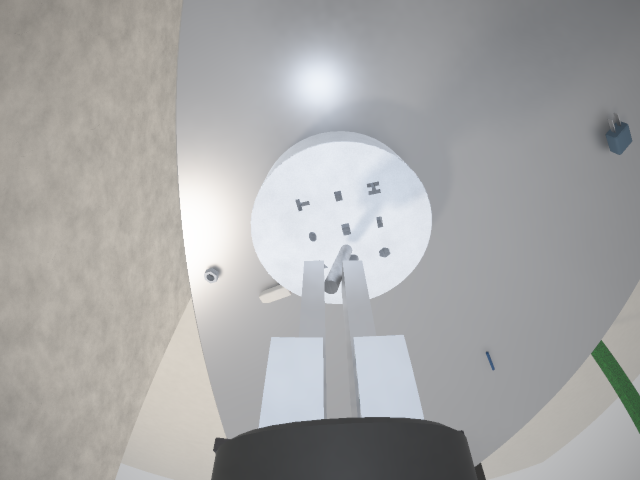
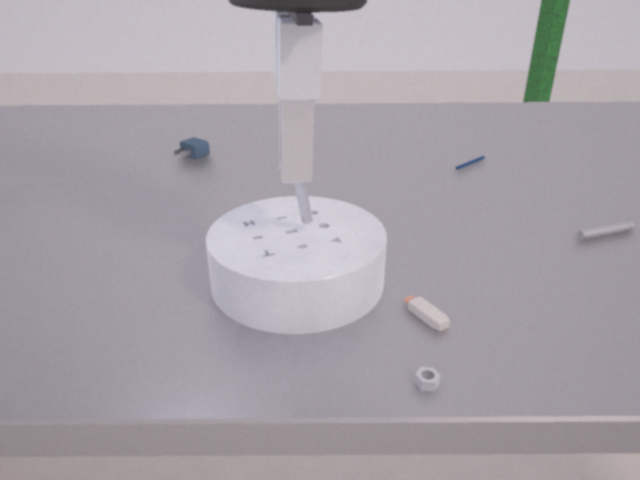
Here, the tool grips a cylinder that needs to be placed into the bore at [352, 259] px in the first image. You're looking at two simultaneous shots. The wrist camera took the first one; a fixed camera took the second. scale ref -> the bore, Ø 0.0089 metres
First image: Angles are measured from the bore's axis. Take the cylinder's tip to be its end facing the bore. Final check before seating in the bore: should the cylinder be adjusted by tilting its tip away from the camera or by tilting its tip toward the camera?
It should be adjusted by tilting its tip 12° toward the camera.
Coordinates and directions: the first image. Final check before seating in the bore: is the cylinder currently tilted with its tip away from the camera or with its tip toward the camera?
It is tilted with its tip 12° away from the camera.
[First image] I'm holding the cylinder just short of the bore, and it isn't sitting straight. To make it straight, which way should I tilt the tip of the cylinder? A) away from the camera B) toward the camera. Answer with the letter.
B
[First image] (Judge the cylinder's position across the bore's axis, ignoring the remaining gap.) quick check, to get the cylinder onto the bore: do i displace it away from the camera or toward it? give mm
away from the camera, 14.4 mm
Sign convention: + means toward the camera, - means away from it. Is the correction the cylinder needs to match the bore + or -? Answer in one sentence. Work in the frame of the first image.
The correction is -.
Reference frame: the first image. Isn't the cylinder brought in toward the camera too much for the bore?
Yes
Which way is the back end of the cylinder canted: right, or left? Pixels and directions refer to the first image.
It's canted left.
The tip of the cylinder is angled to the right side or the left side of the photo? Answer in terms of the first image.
It is angled to the right side.
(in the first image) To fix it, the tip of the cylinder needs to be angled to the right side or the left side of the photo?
It needs to be angled to the left side.
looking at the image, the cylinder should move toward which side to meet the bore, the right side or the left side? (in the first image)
the right side
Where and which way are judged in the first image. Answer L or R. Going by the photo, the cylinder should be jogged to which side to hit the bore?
R
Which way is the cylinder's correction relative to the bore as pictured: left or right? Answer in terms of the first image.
Right
